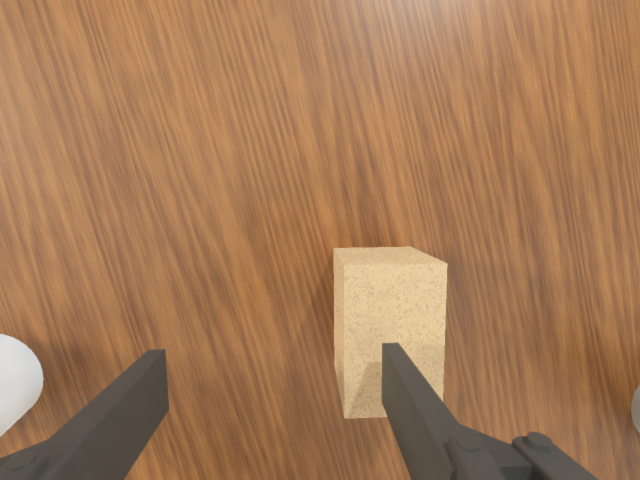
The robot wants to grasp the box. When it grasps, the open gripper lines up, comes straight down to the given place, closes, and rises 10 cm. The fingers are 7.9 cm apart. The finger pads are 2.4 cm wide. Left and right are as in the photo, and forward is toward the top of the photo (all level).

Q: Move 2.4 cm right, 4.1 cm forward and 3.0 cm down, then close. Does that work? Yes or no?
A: No

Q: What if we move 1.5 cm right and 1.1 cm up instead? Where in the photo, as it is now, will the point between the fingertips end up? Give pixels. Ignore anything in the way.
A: (317, 391)

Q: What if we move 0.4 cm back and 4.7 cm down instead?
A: (283, 337)

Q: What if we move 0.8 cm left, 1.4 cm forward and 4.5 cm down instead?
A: (265, 304)
